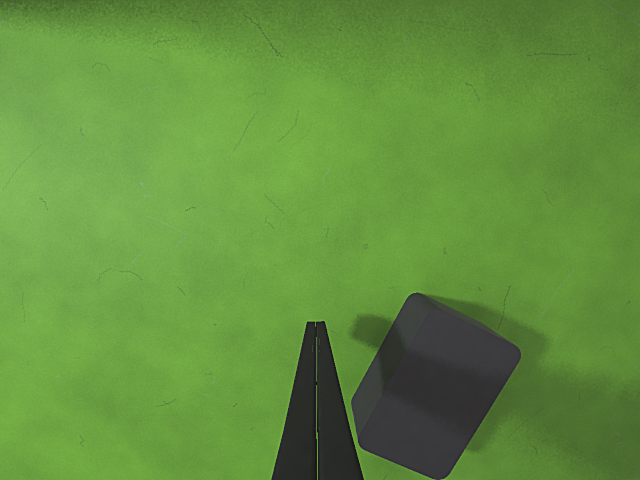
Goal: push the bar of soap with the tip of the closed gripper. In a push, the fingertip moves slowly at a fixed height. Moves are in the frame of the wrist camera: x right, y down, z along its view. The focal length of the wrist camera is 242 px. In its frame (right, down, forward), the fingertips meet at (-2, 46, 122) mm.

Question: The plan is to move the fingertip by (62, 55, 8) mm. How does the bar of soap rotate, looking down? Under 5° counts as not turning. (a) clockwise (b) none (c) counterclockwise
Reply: c

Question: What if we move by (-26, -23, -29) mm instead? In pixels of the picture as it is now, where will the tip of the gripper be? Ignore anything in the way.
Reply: (246, 299)

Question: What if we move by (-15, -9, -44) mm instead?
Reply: (267, 356)
